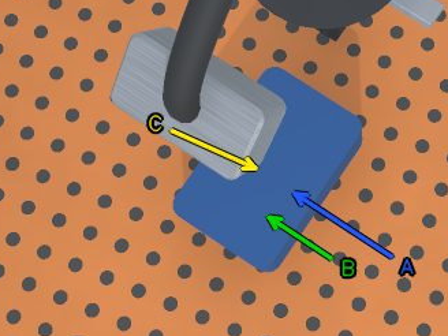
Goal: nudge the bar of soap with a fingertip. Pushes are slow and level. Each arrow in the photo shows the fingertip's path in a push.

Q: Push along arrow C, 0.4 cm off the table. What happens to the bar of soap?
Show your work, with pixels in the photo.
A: The push goes from [172, 130] to [255, 168].
In the photo, it goes mostly right.
The center of mass is at [271, 170]. Projected to the push's height, it's at [273, 174].
The push's line passes through the center of mass.
Pushing right, through the center of mass, slides it with almost no turn.
Answer: It slides along with almost no turn.
